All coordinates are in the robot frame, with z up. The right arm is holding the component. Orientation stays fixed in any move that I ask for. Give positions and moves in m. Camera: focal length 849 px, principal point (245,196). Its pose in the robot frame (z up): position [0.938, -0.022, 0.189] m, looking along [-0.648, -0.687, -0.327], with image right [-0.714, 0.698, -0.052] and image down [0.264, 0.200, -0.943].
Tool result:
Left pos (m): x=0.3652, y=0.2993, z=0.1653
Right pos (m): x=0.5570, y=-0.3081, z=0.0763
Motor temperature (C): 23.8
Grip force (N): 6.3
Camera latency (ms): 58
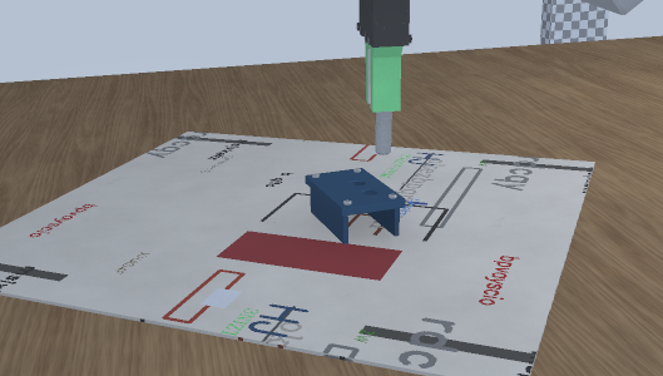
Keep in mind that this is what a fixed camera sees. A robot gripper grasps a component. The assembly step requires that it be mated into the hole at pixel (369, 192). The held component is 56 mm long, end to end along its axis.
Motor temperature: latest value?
23.8 C
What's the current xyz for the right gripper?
x=0.5570, y=-0.3081, z=0.0763
